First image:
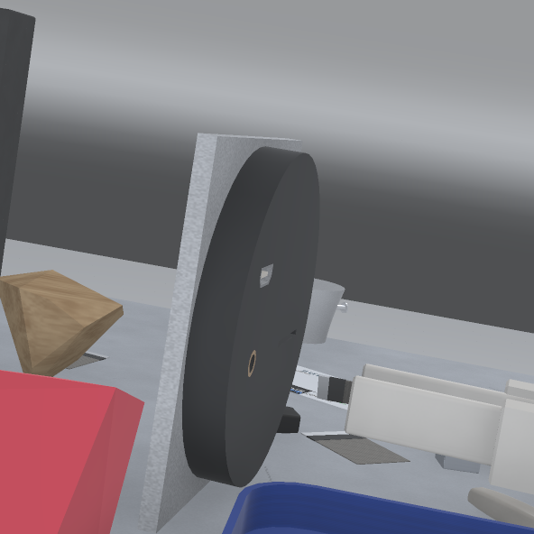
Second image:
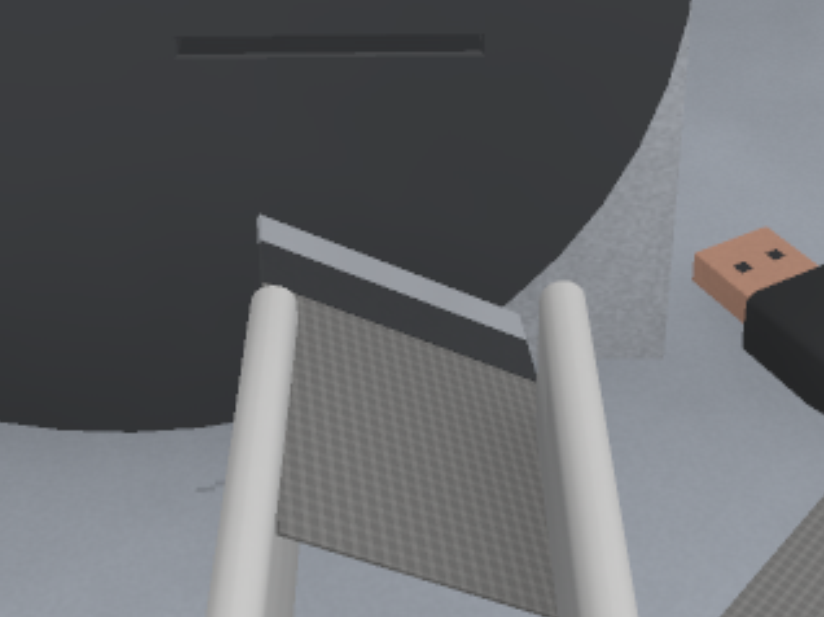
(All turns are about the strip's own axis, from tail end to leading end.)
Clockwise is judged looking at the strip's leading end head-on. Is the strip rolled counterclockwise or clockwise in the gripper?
Counterclockwise
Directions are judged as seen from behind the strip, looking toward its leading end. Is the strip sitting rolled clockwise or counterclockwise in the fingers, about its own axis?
Clockwise
